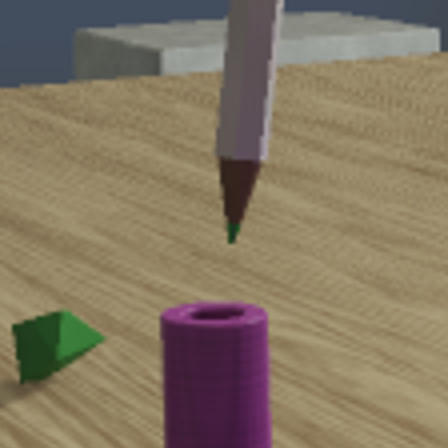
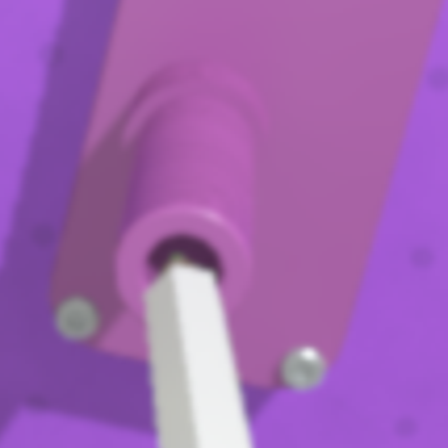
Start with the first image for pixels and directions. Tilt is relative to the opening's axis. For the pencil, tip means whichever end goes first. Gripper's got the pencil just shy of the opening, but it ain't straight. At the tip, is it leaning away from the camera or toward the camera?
Toward
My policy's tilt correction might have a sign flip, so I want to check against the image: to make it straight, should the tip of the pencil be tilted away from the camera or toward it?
The tip should be tilted away from the camera.
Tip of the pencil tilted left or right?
Left
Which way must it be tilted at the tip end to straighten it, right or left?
right
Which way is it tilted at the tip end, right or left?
left
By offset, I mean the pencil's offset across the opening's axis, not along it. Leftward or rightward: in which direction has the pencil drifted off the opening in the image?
Rightward
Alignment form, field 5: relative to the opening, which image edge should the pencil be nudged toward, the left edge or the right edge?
Left edge
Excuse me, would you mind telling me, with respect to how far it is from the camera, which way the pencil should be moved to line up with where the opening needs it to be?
Nearer the camera
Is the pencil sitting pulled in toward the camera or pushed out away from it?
Pushed out away from the camera, 5.6 mm.
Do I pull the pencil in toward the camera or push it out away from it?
Pull it in toward the camera, 5.6 mm.
